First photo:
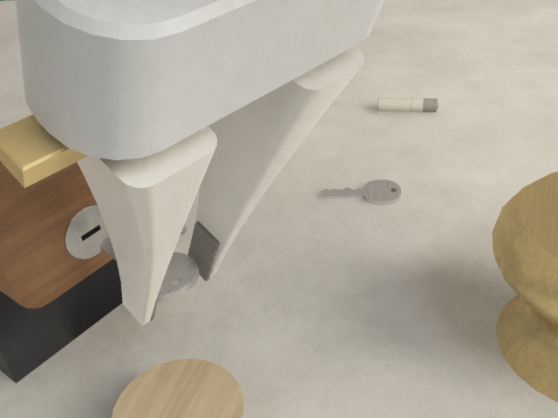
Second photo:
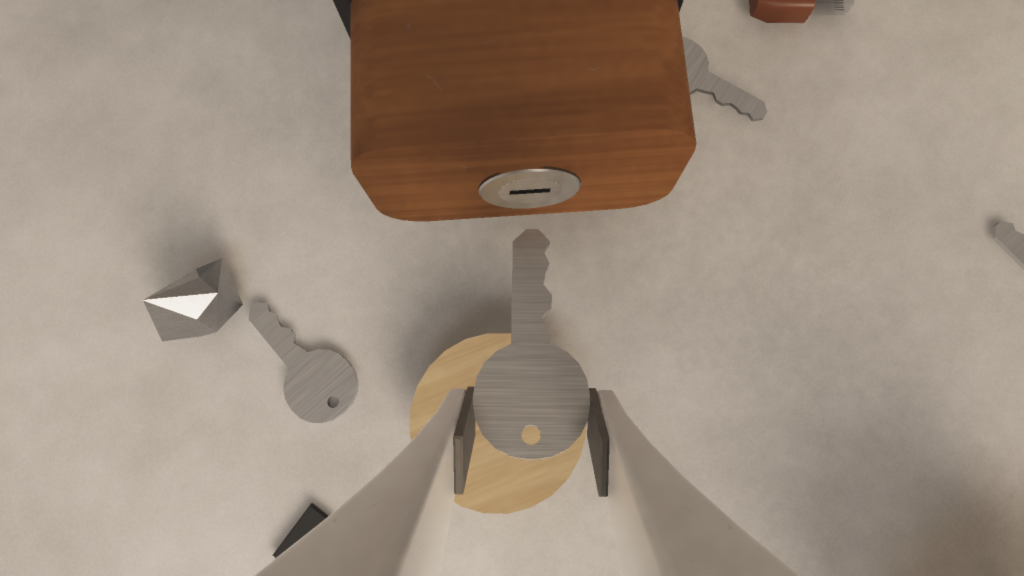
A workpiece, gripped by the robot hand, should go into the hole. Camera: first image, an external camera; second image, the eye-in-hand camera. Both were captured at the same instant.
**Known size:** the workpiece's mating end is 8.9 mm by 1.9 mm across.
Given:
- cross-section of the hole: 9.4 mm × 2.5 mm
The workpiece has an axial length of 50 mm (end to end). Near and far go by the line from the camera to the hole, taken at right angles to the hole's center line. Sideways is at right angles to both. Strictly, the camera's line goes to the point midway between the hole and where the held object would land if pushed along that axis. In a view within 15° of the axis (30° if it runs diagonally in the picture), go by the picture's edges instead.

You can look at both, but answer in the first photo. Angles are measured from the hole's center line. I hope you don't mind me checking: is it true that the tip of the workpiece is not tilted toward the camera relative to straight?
Yes
